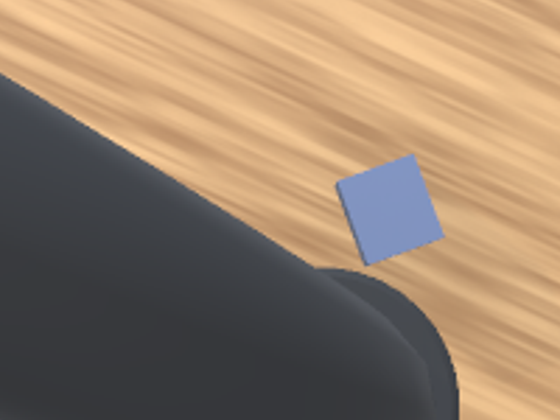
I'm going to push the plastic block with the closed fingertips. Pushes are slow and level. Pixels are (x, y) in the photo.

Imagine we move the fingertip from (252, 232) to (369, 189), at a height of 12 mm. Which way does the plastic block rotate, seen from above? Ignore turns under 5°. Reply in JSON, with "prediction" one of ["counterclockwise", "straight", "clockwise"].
{"prediction": "clockwise"}
